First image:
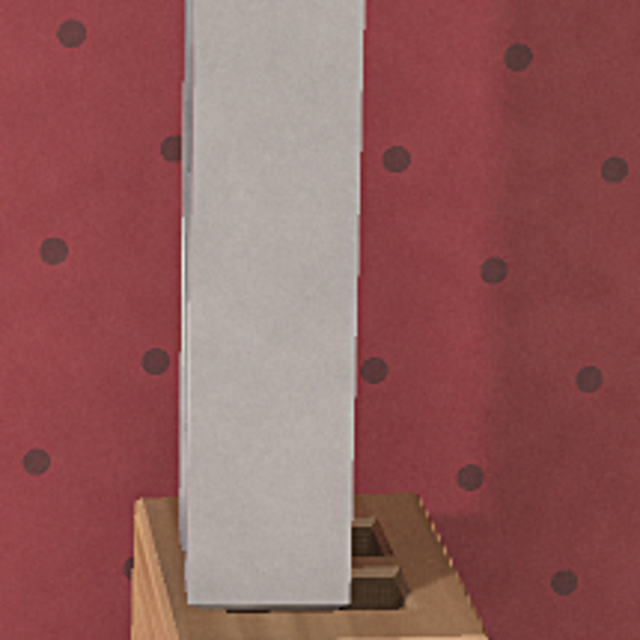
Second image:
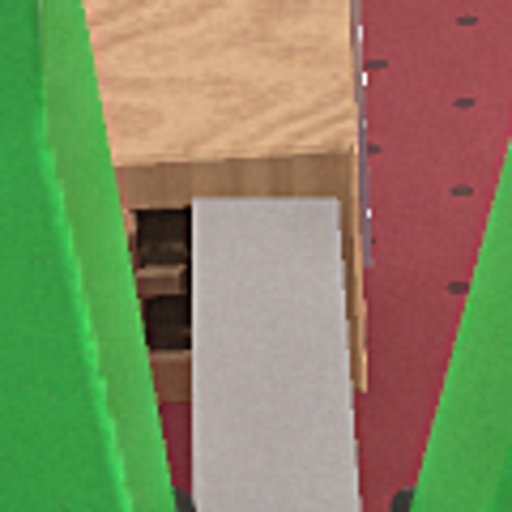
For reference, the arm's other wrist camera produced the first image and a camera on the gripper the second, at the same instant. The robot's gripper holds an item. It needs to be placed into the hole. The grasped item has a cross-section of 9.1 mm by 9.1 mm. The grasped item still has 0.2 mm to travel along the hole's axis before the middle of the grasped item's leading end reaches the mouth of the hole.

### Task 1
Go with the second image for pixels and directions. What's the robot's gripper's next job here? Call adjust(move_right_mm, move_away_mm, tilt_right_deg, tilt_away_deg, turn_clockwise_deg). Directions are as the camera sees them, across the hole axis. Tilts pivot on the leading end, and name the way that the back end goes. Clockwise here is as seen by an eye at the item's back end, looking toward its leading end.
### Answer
adjust(-2.7, 1.8, -1, 0, -5)
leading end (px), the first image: [261, 574]
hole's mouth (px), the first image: [304, 563]
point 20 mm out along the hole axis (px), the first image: [317, 238]
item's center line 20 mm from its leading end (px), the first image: [267, 245]
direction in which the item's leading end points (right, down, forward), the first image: [0.00, 0.98, 0.18]
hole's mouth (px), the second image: [220, 281]
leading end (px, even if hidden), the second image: [263, 258]
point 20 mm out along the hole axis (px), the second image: [217, 450]
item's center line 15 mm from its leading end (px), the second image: [268, 381]
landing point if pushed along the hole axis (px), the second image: [263, 256]
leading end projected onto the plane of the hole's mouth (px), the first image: [261, 578]
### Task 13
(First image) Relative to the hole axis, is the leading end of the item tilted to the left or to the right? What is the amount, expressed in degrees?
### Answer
right, 1 degree
